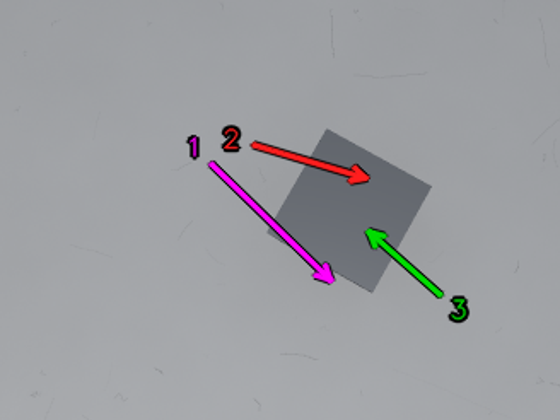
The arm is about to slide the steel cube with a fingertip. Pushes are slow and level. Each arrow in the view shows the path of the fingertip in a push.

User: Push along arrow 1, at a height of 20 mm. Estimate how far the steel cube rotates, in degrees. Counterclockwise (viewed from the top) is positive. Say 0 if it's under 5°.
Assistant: 60
